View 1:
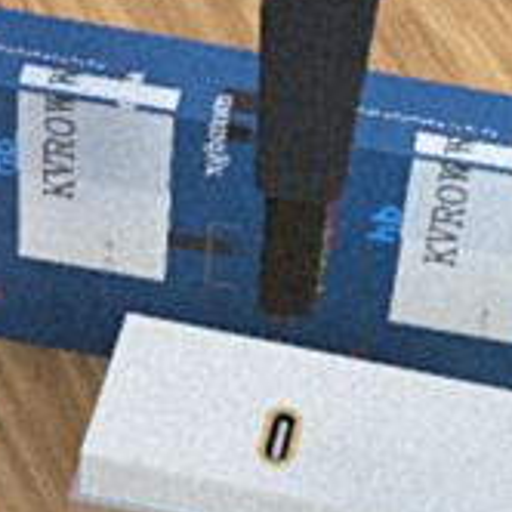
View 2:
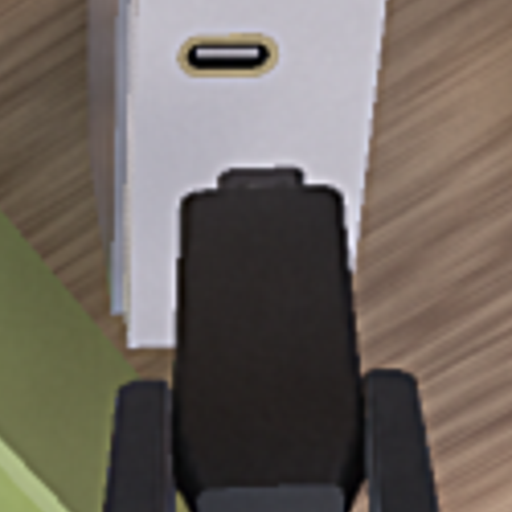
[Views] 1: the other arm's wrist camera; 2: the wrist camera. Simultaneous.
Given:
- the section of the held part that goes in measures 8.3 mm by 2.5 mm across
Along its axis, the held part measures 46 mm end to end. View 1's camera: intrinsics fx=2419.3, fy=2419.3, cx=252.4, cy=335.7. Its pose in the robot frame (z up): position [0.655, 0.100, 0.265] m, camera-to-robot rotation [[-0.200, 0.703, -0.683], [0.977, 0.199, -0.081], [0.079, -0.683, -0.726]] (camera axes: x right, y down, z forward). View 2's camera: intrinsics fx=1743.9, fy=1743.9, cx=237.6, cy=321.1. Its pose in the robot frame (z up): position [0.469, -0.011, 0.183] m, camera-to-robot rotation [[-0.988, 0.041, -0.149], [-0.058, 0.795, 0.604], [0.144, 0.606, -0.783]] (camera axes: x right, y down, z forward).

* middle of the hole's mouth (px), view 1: [280, 436]
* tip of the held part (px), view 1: [286, 302]
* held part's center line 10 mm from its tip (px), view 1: [291, 254]
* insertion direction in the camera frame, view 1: [-0.08, 0.68, 0.73]
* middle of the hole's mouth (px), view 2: [228, 56]
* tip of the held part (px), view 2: [261, 177]
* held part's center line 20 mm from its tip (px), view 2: [264, 303]
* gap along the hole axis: 26.2 mm
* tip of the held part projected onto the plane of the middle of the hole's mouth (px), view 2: [223, 44]
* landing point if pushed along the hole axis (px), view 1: [268, 437]
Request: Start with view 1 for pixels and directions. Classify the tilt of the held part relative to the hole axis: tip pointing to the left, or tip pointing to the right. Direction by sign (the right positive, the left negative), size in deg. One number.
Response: +1
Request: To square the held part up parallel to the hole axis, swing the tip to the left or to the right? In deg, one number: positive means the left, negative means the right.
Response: +1
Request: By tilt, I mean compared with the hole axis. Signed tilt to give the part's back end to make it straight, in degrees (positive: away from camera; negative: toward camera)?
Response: +8°
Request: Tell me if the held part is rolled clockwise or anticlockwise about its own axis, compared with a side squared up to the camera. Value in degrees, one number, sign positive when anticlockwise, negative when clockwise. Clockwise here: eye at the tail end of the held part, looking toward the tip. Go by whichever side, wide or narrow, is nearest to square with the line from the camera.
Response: -1
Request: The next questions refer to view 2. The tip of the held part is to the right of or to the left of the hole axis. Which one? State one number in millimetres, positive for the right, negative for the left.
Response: -0.2
